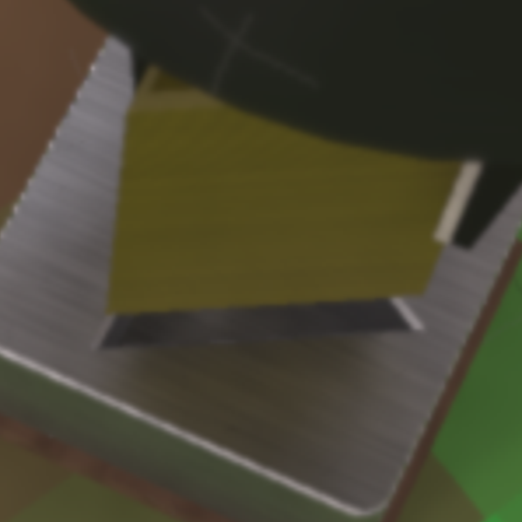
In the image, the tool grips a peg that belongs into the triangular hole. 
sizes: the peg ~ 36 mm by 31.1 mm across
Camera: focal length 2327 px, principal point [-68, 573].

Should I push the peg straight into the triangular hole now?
Yes. It's lined up and straight, so guide it straight in.
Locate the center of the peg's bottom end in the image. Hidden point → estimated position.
[254, 226]
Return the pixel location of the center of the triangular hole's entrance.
[248, 252]
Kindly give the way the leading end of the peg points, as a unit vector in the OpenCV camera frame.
[0.03, 0.31, 0.95]
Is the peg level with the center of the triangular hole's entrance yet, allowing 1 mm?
no
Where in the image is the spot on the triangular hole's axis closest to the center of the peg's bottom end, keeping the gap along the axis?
[254, 226]
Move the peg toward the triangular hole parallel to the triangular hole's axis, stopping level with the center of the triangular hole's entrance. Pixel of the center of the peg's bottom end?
[248, 252]
